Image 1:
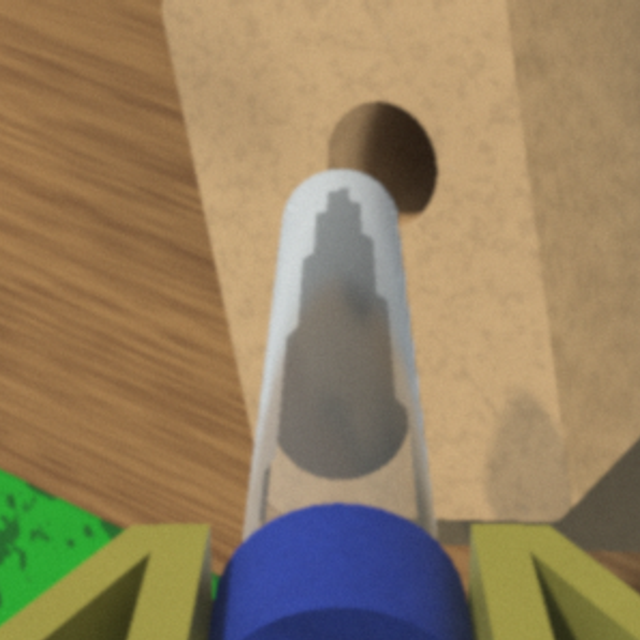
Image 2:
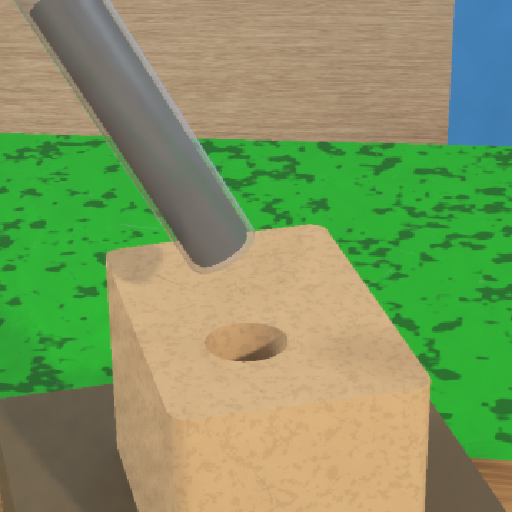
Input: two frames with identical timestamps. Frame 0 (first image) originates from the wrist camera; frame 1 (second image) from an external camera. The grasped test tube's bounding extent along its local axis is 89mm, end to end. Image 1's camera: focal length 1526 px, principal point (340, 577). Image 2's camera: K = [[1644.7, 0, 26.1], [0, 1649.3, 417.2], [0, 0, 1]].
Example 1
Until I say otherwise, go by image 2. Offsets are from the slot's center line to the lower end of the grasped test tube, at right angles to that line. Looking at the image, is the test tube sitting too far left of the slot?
Yes
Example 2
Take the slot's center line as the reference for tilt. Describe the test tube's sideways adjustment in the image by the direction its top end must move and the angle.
Right, 29°
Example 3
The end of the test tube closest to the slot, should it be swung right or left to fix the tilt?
It should be swung left.
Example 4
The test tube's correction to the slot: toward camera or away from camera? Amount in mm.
Toward camera, 2.5 mm.
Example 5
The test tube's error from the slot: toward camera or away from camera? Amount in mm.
Away from camera, 2.5 mm.
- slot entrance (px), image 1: (381, 165)
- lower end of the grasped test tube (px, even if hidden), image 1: (340, 226)
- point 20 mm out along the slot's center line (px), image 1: (286, 209)
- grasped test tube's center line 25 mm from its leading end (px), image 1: (340, 307)
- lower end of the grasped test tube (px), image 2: (224, 253)
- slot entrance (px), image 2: (246, 341)
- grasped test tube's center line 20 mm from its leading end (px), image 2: (159, 152)
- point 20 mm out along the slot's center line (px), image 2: (244, 228)
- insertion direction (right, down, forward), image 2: [0.08, 0.86, 0.51]
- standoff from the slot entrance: 14.7 mm
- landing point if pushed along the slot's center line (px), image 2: (226, 335)
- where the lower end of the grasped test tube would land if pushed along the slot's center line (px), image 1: (406, 192)
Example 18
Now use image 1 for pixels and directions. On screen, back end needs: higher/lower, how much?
Higher, 14°
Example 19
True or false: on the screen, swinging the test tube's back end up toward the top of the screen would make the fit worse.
False
